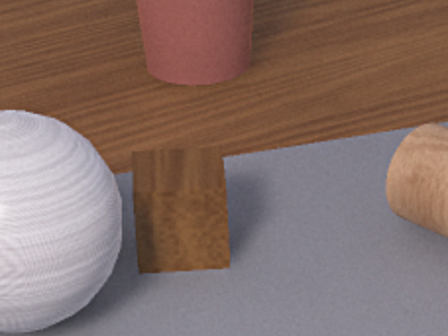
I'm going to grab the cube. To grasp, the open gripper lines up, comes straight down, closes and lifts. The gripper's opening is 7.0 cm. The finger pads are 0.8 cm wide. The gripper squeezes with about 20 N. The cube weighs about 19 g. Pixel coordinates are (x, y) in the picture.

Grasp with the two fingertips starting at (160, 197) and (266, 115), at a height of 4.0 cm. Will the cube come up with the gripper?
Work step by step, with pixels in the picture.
Way in: clear.
Between the pads: nothing. They close 0.9 cm short of it.
Answer: No.
